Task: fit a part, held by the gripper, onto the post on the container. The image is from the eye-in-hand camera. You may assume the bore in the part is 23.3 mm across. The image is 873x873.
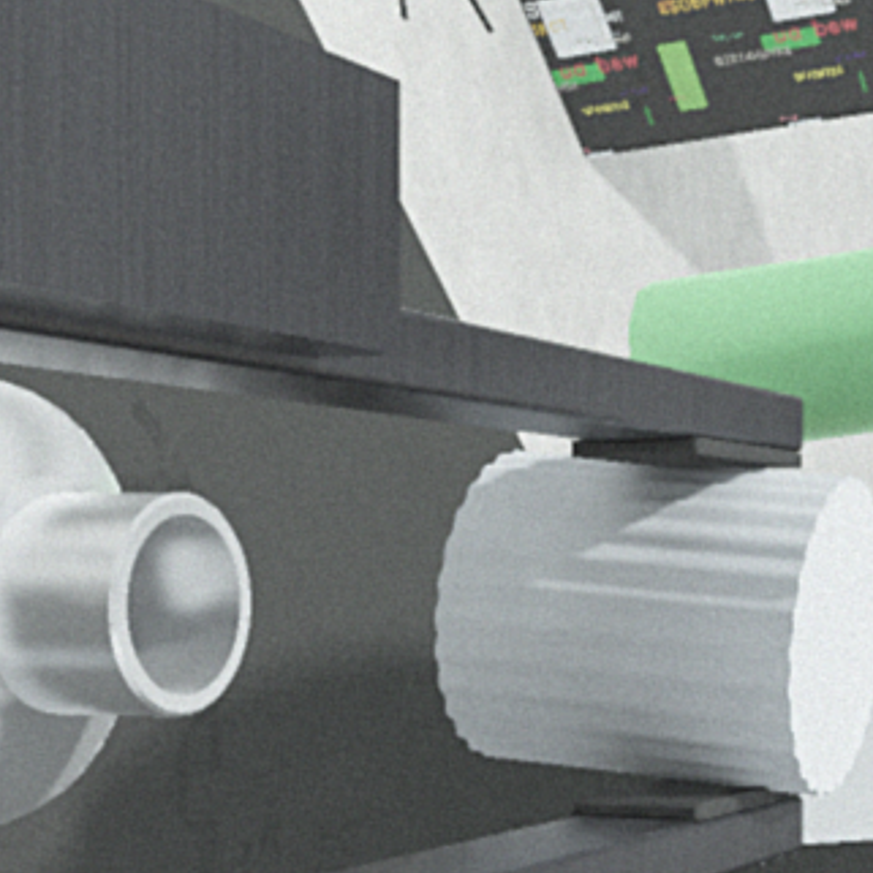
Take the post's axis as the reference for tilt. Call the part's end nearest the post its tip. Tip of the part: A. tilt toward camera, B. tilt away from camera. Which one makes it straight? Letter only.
B
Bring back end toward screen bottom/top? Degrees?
Toward screen top, 5°
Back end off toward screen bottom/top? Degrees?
Toward screen bottom, 5°
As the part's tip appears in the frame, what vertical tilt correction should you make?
Tip tilted down
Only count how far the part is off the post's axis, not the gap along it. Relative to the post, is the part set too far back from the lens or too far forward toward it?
Too far forward toward the lens, 4.3 mm.
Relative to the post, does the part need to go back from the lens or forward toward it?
Back from the lens, 4.3 mm.
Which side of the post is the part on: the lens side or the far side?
the lens side
